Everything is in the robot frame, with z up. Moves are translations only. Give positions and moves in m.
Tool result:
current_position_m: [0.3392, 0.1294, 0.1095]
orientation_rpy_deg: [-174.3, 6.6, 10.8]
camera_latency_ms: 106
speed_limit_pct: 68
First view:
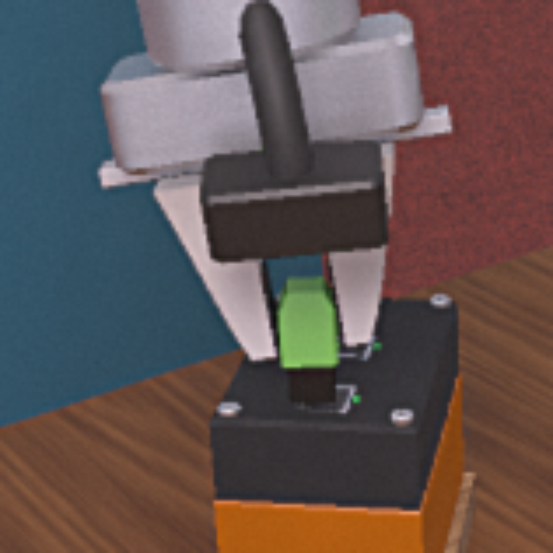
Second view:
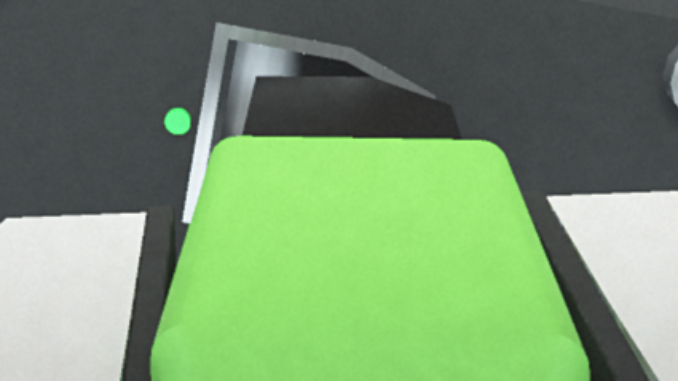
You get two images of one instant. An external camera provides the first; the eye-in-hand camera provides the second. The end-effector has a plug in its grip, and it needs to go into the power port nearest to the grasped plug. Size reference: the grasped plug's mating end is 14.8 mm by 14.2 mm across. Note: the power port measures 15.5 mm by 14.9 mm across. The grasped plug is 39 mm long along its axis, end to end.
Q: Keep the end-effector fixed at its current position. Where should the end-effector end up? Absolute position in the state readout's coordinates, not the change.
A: [0.3392, 0.1294, 0.1095]
